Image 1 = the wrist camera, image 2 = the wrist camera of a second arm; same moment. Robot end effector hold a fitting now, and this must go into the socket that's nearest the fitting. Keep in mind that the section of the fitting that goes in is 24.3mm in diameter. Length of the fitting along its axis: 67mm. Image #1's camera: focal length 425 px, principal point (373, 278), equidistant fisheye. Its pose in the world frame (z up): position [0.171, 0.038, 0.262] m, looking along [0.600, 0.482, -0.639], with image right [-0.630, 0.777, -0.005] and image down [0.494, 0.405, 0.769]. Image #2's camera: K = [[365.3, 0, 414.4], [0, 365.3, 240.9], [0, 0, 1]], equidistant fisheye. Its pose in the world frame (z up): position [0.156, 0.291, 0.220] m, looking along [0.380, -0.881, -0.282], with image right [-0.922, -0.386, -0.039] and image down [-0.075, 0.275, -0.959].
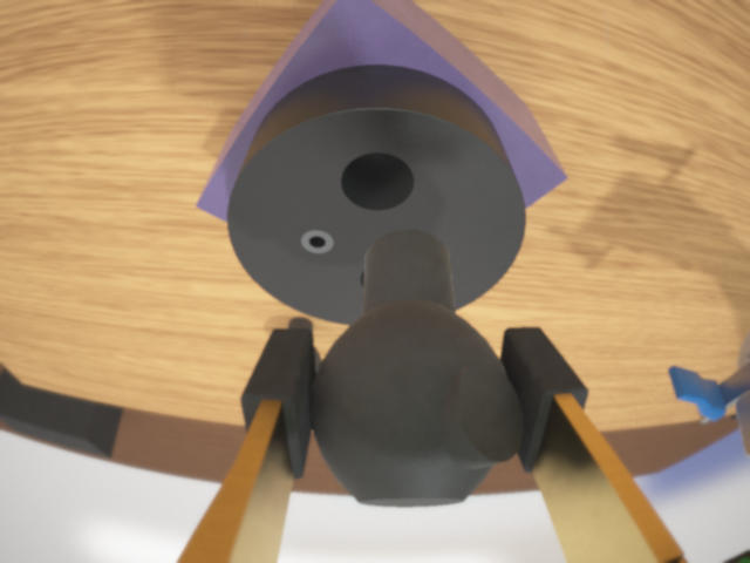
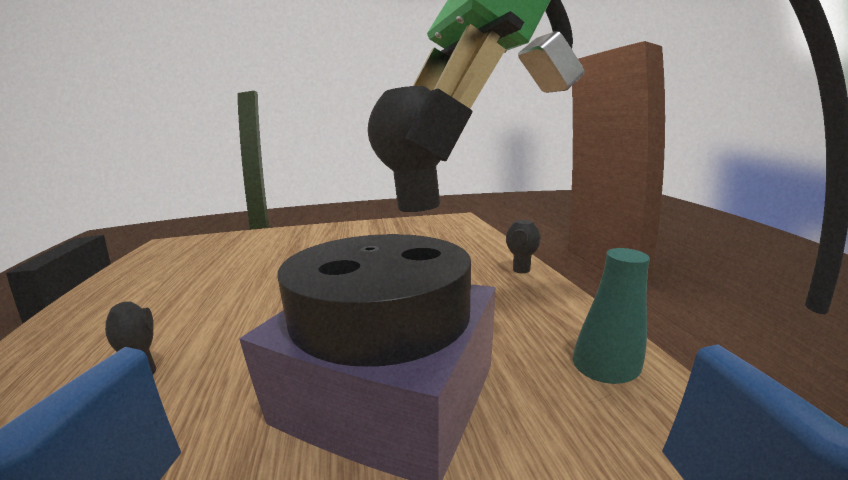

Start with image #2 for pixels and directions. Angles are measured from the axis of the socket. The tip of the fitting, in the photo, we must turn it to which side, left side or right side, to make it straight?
left
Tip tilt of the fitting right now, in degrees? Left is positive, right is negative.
-4°
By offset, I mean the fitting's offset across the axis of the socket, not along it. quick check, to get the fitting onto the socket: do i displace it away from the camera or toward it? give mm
away from the camera, 9 mm
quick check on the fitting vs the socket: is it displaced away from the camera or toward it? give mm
toward the camera, 9 mm
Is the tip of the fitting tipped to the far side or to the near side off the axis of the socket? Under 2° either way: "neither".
neither
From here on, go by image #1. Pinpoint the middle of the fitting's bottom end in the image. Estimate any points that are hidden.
(407, 256)
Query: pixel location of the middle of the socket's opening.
(377, 183)
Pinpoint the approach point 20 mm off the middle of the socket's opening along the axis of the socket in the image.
(377, 223)
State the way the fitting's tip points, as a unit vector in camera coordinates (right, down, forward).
[0.02, -0.82, 0.58]
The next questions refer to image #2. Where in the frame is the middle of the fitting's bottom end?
(419, 207)
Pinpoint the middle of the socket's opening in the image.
(421, 253)
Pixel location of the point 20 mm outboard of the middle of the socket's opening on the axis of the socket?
(419, 222)
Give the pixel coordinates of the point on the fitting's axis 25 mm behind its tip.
(414, 163)
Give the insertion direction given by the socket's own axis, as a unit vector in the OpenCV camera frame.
[0.04, 0.96, 0.28]
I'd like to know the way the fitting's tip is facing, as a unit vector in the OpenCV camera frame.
[0.12, 0.95, 0.29]
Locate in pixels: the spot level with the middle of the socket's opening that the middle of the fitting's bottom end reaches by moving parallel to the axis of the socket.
(421, 258)
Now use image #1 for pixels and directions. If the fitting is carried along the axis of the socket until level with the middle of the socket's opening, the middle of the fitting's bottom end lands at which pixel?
(402, 189)
